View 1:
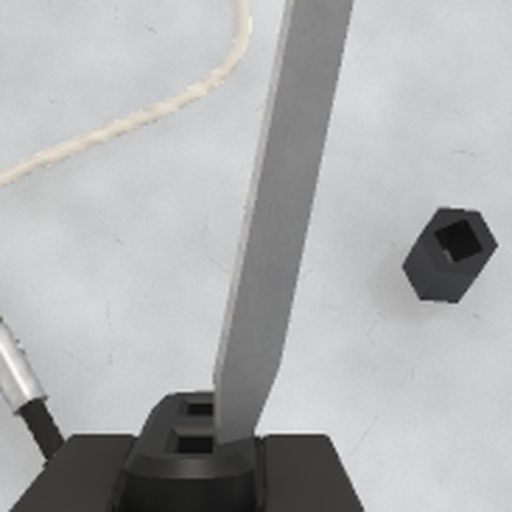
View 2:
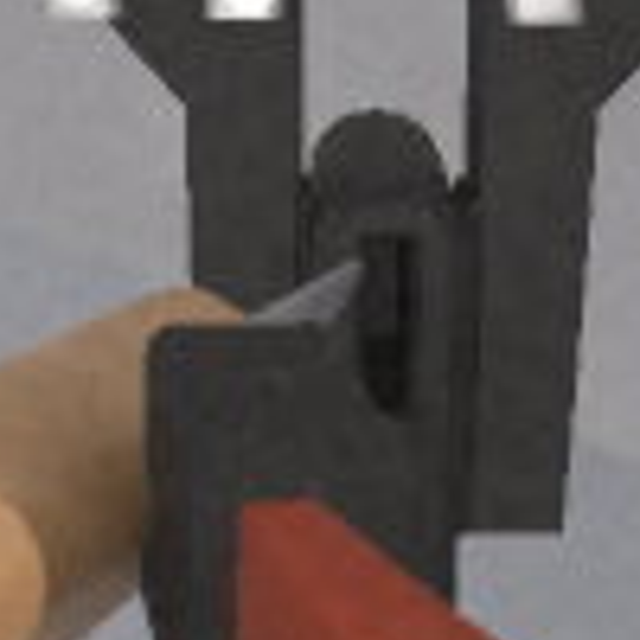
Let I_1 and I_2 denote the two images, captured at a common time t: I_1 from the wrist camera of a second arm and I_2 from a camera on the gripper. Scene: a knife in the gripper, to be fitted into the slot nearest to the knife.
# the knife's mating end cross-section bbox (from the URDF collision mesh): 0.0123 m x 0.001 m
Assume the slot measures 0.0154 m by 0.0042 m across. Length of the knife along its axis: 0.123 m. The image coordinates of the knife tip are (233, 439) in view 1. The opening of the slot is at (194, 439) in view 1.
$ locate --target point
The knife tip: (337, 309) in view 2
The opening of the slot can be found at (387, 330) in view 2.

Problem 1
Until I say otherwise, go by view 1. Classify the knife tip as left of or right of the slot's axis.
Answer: right
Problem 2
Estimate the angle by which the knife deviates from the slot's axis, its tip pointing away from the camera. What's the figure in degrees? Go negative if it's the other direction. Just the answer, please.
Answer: +5.0
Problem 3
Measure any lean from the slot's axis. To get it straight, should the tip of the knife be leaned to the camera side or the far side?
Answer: Lean it 5.0° to the camera side.
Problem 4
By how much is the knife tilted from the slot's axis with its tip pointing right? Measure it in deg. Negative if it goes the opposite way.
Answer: -10.8
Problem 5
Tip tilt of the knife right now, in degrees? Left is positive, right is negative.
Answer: +10.8°
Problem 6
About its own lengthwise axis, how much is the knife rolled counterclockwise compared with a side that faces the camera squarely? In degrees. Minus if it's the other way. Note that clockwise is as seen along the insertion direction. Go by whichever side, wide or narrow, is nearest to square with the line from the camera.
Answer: -30.0
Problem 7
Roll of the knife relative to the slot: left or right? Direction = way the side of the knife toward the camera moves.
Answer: left
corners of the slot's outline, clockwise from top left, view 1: (179, 427), (214, 427), (210, 452), (171, 452)
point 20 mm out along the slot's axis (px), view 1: (193, 261)
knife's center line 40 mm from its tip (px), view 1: (305, 79)
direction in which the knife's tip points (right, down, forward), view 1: [-0.19, 0.97, 0.15]
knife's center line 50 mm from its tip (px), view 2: (213, 389)
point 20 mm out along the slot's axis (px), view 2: (394, 381)
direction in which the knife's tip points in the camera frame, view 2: [0.31, -0.01, 0.95]
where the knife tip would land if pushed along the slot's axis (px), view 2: (337, 308)
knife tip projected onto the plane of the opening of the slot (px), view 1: (233, 442)
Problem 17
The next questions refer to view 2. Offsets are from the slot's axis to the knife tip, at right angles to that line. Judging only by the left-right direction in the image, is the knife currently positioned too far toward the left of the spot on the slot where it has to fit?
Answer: Yes
